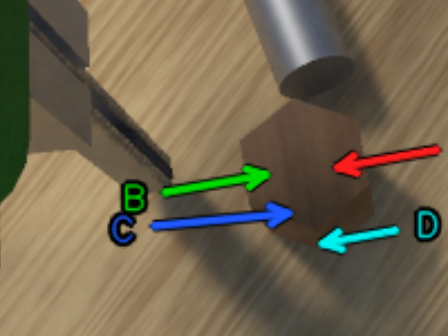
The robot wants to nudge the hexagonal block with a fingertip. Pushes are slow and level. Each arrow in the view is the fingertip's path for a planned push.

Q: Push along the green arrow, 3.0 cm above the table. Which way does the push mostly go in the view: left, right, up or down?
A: right

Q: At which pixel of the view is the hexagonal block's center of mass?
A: (311, 179)

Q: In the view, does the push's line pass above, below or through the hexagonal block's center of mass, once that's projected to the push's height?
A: Through it

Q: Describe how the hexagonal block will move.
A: It slides along with almost no turn.
